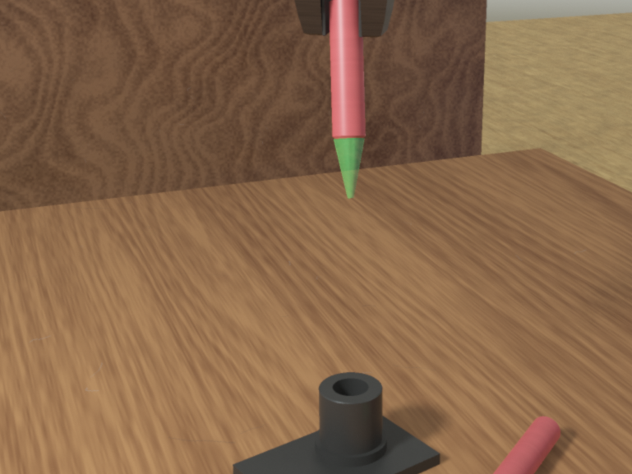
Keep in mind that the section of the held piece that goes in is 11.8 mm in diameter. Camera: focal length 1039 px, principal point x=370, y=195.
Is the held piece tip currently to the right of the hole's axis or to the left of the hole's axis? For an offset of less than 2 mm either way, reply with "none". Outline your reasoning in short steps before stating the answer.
Lower end at x=350, y=198, hole at x=350, y=387
Gap along the axis ≈ 82.1 mm
Pushed straight in, it lands at x=351, y=388
Its miss has a component of 0.9 px right
Scale that way ≈ 2.45 px/mm
Offset = 0.9 / 2.45 = 0.4 mm
=> none

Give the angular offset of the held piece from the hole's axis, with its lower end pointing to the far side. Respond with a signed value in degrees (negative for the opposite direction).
-18

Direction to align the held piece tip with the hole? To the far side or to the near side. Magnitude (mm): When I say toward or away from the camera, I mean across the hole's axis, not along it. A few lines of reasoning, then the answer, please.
Lower end at x=350, y=198, hole at x=350, y=387
Gap along the axis ≈ 82.1 mm
Pushed straight in, it lands at x=351, y=388
Its miss has a component of 1.7 px to the near side
Scale that way ≈ 1.2 px/mm
Offset = 1.7 / 1.2 = 1.4 mm
=> 1.4 mm to the far side

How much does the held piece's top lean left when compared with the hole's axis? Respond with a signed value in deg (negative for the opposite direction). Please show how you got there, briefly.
Lower end at x=350, y=198
50 mm back along its center line: x=347, y=67
If it were straight, that would be at x=350, y=69
The difference has a component of 2.9 px left
At about 2.67 px/mm, that's 2.9 / 2.67 = 1.1 mm
Its top leans asin(1.1 / 50) = 1° that way, so its lower end points right
=> 1
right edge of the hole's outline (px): x=368, y=386
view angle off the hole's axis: 61°
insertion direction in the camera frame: [0.00, 0.95, 0.32]
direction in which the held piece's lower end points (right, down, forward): [0.03, 1.00, 0.01]
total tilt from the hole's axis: 18°
